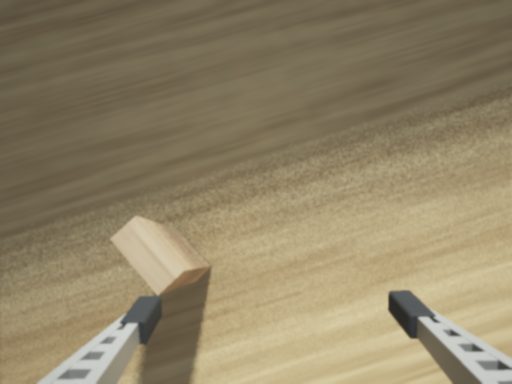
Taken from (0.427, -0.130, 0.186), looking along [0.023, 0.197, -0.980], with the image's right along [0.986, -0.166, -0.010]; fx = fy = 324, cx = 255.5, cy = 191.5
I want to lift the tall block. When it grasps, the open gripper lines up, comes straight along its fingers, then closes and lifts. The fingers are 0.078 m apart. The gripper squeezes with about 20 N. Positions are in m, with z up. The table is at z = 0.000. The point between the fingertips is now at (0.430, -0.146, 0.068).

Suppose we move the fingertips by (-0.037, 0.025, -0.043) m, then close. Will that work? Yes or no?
Yes
